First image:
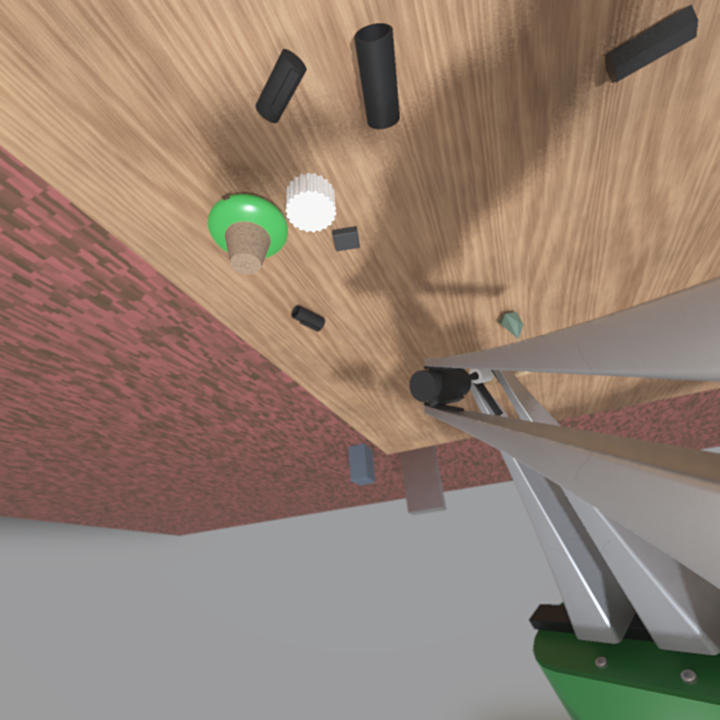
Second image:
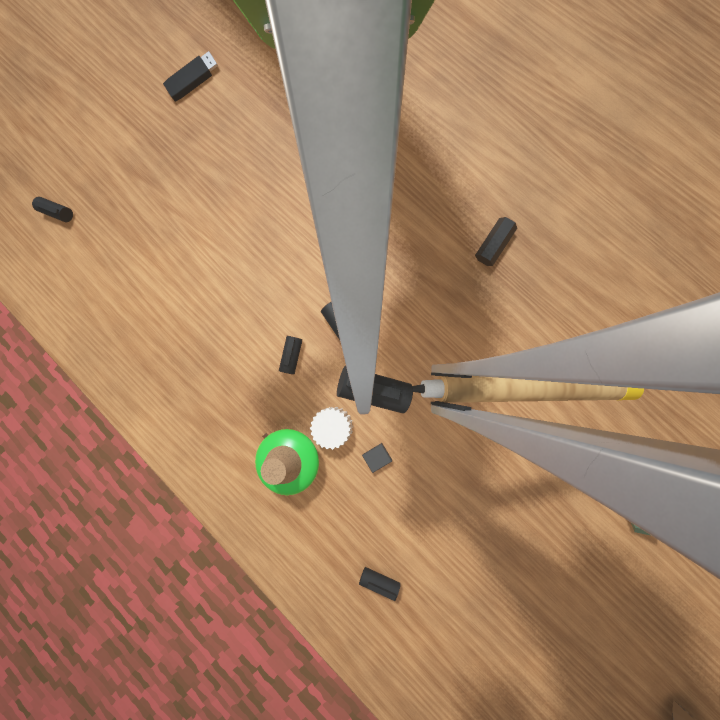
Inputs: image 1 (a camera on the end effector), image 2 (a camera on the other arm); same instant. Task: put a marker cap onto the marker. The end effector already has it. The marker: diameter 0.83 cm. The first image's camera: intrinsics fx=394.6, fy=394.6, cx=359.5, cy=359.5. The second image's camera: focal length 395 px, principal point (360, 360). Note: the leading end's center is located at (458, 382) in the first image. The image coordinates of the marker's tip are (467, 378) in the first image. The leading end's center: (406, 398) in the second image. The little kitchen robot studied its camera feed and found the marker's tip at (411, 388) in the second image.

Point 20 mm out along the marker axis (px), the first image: (437, 386)
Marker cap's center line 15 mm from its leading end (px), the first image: (441, 384)
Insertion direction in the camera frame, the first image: [0.82, -0.16, 0.55]
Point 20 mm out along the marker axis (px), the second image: (367, 389)
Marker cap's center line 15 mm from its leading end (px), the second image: (374, 389)
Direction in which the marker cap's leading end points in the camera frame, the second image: [0.94, 0.27, 0.19]
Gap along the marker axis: 2.1 mm
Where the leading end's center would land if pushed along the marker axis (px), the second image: (411, 398)
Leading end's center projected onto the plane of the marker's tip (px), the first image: (461, 381)
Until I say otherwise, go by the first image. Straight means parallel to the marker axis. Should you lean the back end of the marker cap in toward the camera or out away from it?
away
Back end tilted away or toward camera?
toward
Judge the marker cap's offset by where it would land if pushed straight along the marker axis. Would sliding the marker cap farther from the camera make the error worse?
Yes
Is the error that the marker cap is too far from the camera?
Yes
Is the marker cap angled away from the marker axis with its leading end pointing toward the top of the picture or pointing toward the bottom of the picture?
Down
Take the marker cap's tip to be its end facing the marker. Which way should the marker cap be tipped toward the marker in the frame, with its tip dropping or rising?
rising
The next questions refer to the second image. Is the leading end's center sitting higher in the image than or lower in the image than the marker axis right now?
Lower
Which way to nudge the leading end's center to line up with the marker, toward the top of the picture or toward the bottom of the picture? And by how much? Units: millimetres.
4.2 mm up
